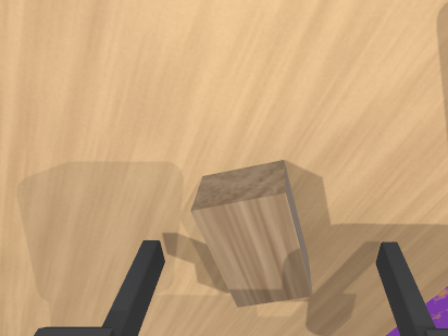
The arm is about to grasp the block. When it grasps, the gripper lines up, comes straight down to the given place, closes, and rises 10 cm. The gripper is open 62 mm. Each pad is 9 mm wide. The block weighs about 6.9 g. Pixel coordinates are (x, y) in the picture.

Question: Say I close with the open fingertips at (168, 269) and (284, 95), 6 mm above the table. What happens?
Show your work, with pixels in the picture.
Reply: Way in: clear.
The fingers overlap it by 8 mm from their tips.
They meet a corner or a slope.
That's too steep for friction to hold.
Answer: It slips out as the fingers close.
